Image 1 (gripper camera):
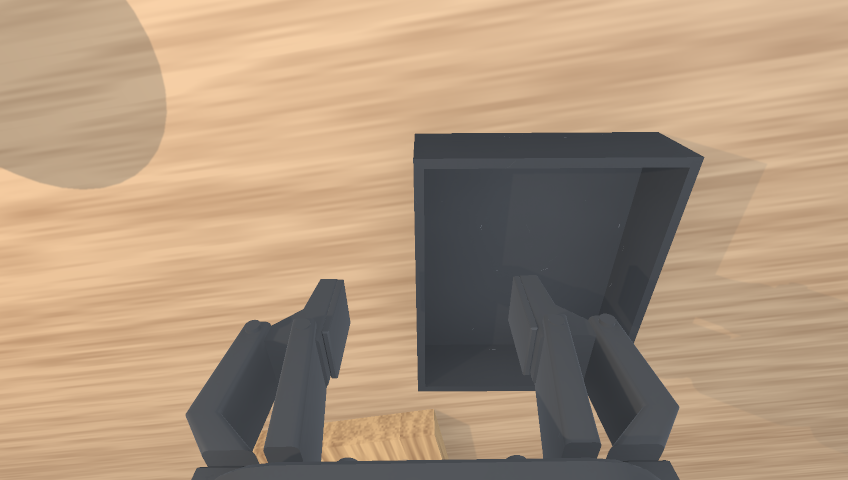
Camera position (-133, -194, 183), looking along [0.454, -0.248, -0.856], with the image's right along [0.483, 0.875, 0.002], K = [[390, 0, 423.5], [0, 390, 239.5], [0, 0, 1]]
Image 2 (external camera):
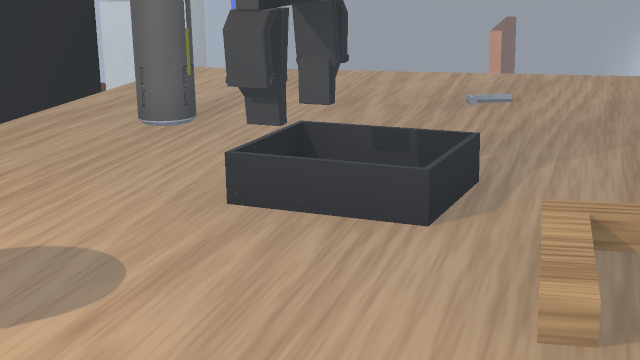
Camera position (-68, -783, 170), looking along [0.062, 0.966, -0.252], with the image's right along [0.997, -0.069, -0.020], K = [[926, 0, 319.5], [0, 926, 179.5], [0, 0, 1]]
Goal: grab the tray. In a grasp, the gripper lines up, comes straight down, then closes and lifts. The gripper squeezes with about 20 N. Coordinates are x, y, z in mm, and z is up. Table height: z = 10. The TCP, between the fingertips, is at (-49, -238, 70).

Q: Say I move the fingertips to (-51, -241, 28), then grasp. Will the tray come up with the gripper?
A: Yes

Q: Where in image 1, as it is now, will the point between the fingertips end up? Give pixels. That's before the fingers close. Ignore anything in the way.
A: (419, 240)

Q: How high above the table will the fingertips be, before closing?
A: 18 mm

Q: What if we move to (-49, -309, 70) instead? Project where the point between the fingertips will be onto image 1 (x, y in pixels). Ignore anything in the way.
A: (280, 363)

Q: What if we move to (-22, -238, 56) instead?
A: (457, 321)
